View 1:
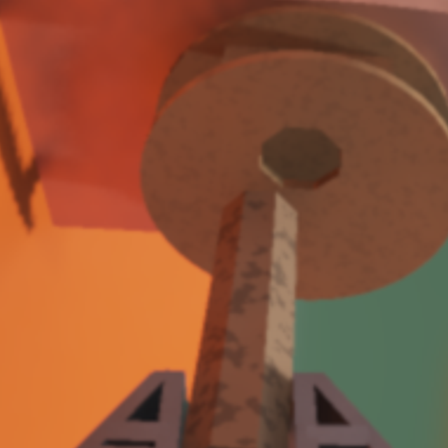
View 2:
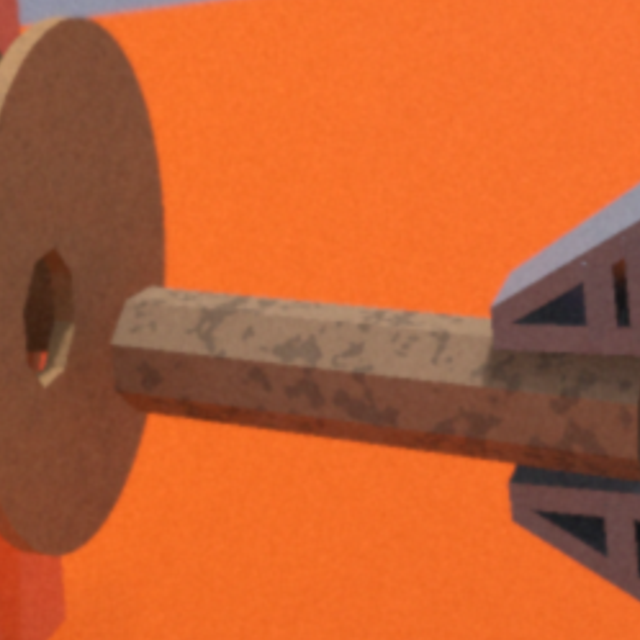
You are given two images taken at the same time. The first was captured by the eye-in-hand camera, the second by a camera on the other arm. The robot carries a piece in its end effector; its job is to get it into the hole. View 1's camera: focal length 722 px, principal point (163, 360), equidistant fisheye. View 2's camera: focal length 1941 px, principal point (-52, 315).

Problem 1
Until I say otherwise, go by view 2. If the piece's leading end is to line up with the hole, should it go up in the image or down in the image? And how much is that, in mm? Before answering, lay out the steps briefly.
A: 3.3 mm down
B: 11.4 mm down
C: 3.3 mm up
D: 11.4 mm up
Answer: Leading end at (143, 349), hole at (49, 316)
Gap along the axis ≈ 7.7 mm
Pushed straight in, it lands at (85, 345)
Its miss has a component of 26.9 px down in the image
Scale that way ≈ 8.13 px/mm
Offset = 26.9 / 8.13 = 3.3 mm
=> C
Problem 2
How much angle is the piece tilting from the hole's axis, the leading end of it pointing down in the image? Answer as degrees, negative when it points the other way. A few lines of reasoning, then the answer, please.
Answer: Leading end at (143, 349)
50 mm back along its center line: (537, 394)
If it were straight, that would be at (561, 373)
The difference has a component of 21.7 px down in the image
At about 8.99 px/mm, that's 21.7 / 8.99 = 2.4 mm
Its tail end leans asin(2.4 / 50) = 3° that way, so its leading end points up in the image
=> -3
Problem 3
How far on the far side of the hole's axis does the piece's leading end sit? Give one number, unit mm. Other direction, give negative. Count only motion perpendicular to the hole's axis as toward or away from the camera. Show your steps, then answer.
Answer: View 2: leading end at (143, 349), hole at (49, 316)
View 1: leading end at (259, 222), hole at (300, 159)
Let g be the gap along the axis, d the offset away from view 2's camera, and s the offset downward in view 2
s ≈ 3.3 mm
In view 2 it looks 11.8 mm out along the axis: 0.93 g + 0.37 d = 11.8
In view 1 it looks 13.1 mm out along the axis: 0.64 g + 0.72 d - 0.27 s = 13.1
Solving: g = 7.7 mm, d = 12.6 mm
=> 12.6
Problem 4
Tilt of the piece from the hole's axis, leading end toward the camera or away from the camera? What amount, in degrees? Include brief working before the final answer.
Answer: If it were straight, the piece would be seen about 71° from end-on
It's seen about 59° from end-on
Its tail end leans 71 - 59 = 12° toward the camera, so its leading end points away from the camera
=> Away, 12 degrees
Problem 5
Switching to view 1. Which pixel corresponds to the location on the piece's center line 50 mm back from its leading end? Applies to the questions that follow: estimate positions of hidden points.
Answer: (240, 409)
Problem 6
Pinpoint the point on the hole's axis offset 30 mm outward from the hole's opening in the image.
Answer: (293, 274)
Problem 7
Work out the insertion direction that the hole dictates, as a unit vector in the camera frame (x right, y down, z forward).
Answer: [0.16, -0.82, 0.54]
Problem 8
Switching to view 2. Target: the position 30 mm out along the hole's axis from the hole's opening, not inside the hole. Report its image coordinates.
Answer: (294, 329)
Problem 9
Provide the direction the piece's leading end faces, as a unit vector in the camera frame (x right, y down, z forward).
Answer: [-0.80, -0.09, 0.59]
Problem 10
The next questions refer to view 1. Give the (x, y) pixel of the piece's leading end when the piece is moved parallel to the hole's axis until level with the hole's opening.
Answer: (262, 196)
